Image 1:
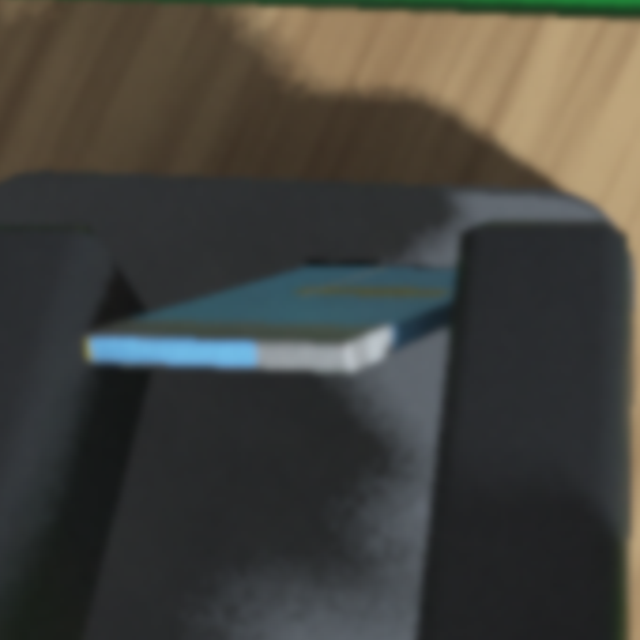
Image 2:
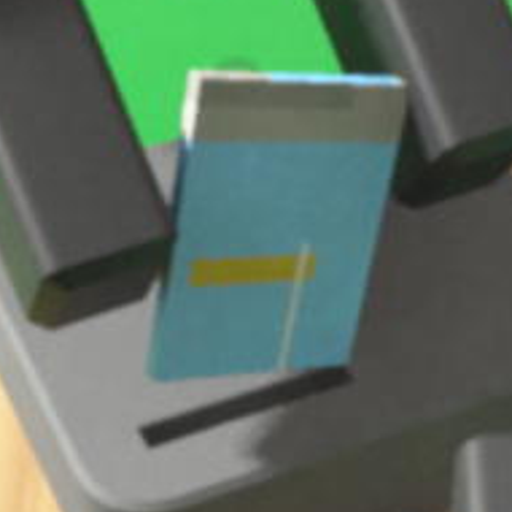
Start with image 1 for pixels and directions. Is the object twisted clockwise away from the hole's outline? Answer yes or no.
No
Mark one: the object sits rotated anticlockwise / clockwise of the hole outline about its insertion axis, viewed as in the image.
anticlockwise
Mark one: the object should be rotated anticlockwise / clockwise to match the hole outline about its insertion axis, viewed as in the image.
clockwise
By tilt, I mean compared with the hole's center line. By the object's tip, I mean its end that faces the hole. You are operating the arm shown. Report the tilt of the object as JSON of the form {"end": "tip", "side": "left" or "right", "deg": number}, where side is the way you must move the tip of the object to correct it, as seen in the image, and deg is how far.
{"end": "tip", "side": "left", "deg": 17}
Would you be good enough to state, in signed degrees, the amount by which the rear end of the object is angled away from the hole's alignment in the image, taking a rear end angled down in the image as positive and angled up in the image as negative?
+12°
